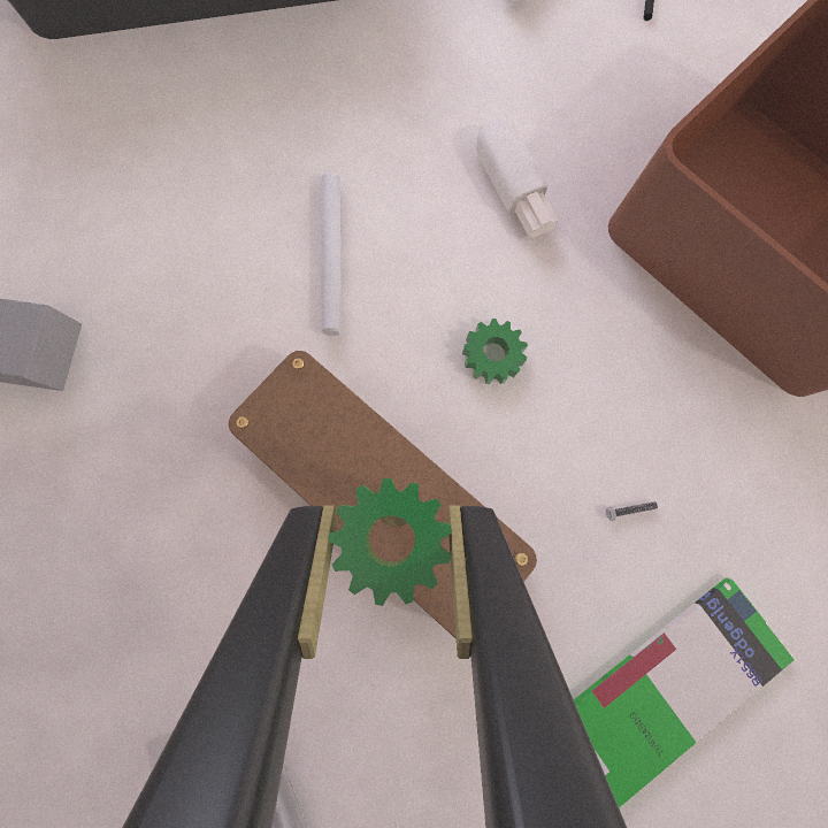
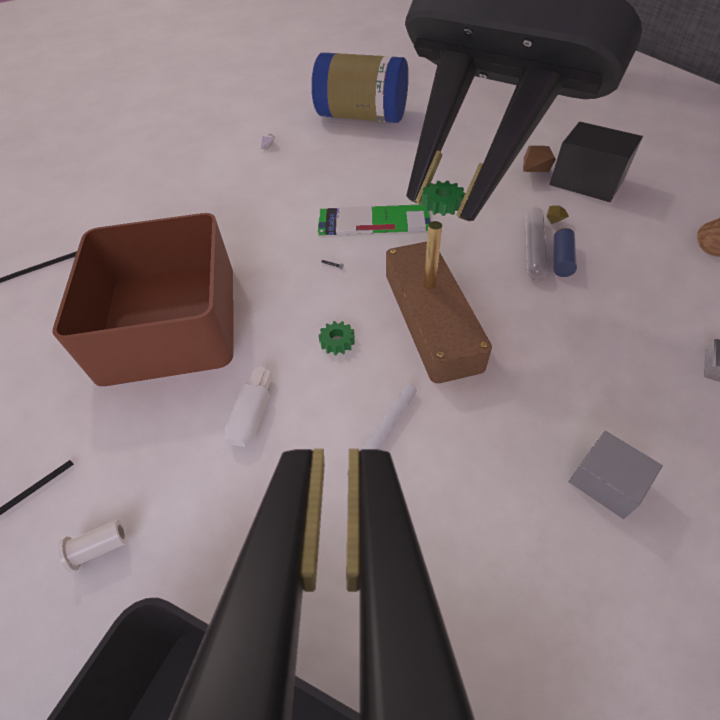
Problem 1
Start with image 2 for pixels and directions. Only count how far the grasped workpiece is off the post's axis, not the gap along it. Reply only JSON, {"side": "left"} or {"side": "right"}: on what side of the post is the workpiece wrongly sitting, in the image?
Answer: {"side": "right"}
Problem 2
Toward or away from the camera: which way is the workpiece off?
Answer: Away from the camera
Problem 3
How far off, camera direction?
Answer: 5.5 mm too far from the camera.
